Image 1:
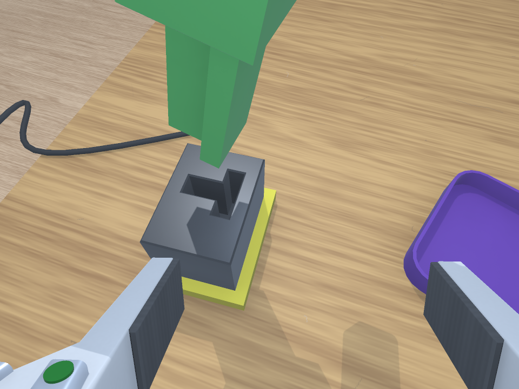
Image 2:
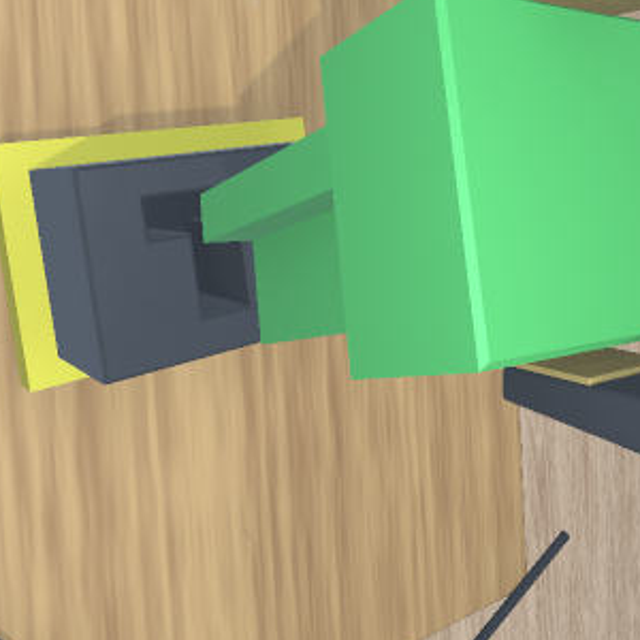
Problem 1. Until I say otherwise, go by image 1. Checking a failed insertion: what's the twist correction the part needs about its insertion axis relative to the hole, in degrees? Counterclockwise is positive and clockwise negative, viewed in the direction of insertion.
7.8°
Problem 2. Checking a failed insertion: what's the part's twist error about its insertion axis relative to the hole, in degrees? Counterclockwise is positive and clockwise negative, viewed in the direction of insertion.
-7.8°
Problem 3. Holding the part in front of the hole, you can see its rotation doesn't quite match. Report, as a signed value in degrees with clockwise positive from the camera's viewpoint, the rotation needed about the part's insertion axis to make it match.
-7.8 degrees
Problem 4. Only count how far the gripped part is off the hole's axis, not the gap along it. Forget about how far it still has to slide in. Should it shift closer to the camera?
Yes
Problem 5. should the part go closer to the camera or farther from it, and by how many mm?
closer to the camera, 4.3 mm
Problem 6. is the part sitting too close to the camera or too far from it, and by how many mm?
too far from the camera, 4.3 mm
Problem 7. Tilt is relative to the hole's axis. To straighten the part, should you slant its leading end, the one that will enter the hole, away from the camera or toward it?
toward
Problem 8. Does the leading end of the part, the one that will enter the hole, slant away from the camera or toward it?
away
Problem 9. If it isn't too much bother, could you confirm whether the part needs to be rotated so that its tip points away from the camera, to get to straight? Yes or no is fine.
No
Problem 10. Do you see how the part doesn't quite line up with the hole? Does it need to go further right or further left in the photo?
It needs to go further left.
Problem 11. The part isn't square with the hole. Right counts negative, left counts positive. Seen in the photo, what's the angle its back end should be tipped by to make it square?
10.0°
